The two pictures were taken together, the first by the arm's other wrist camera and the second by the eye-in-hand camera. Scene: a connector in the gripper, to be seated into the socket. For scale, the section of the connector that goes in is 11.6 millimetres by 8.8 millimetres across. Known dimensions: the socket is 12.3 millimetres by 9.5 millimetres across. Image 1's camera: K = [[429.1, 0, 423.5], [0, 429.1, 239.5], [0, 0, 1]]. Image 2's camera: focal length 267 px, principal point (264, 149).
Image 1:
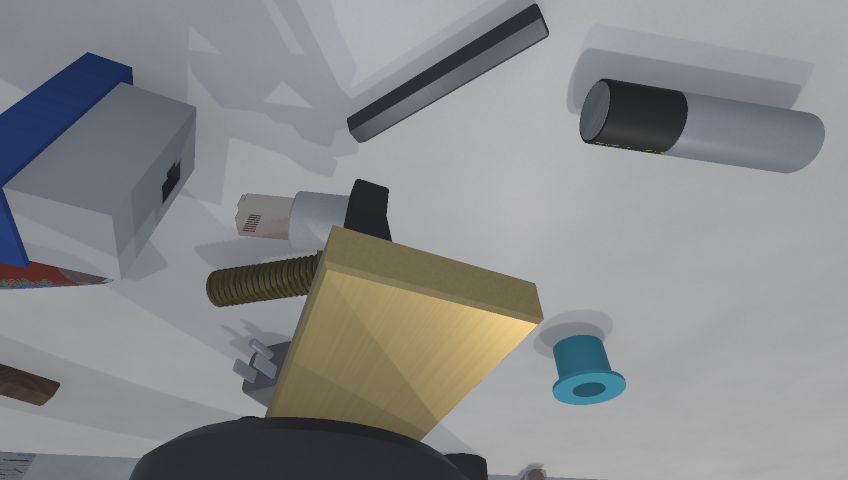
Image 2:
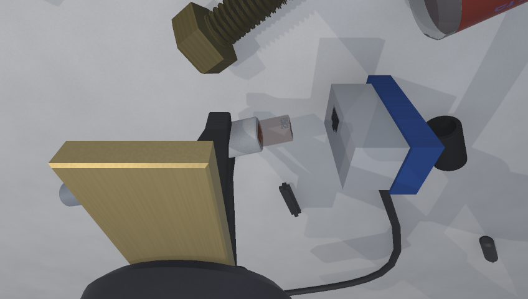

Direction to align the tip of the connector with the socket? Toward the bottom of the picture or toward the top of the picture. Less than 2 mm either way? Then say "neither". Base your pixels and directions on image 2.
Up
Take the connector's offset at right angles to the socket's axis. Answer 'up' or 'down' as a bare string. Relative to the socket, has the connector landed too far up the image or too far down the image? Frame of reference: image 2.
down
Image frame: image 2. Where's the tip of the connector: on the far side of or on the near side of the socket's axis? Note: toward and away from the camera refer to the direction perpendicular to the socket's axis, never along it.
Near side
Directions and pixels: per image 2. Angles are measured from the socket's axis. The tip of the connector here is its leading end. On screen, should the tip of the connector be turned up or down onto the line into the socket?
down
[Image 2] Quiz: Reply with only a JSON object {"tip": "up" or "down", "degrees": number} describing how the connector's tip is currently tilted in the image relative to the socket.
{"tip": "up", "degrees": 12}
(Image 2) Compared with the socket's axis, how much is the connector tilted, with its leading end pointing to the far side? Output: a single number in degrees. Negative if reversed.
-9
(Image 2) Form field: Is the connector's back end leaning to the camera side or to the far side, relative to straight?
The back end leans 9° to the far side.
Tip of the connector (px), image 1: (242, 214)
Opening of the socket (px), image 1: (171, 181)
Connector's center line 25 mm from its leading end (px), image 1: (328, 222)
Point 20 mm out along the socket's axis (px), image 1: (242, 202)
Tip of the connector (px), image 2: (290, 127)
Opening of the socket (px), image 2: (335, 119)
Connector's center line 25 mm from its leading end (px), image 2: (239, 137)
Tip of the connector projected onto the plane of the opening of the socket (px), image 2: (337, 127)
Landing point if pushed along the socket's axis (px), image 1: (163, 191)
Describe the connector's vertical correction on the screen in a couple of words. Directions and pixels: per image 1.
Move it up
